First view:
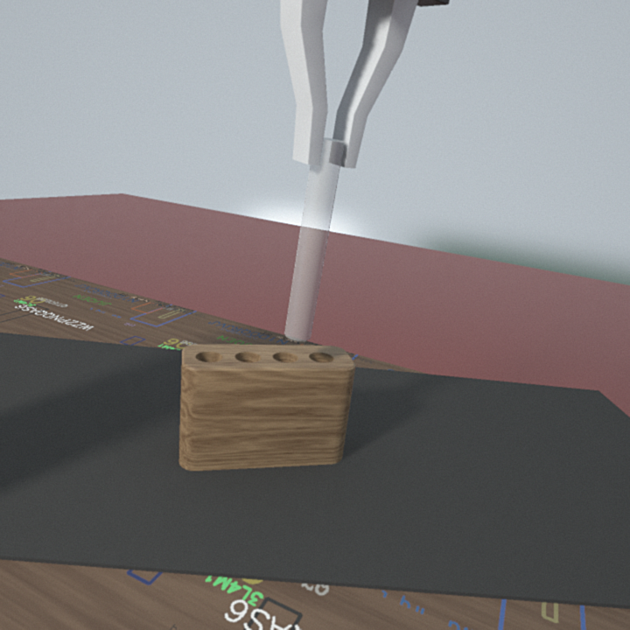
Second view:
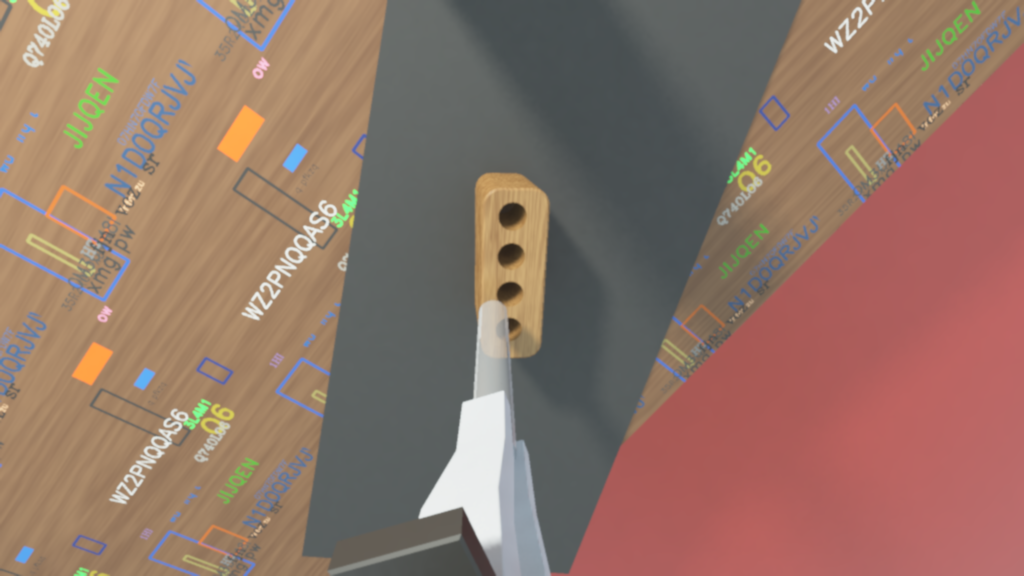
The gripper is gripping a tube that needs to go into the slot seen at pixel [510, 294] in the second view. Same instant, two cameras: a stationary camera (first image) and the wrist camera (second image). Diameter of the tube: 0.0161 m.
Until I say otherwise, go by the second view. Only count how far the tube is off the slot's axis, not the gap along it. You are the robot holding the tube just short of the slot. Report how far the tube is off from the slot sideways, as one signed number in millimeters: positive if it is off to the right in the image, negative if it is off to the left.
-12.7 mm
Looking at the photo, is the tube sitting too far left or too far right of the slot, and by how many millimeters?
Too far left, 12.7 mm
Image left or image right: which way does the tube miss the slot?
Image left
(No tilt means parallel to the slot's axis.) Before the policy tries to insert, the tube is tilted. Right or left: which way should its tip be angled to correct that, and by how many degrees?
Left, 5.5 degrees
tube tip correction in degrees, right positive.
-5.5
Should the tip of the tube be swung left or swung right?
It should be swung left.
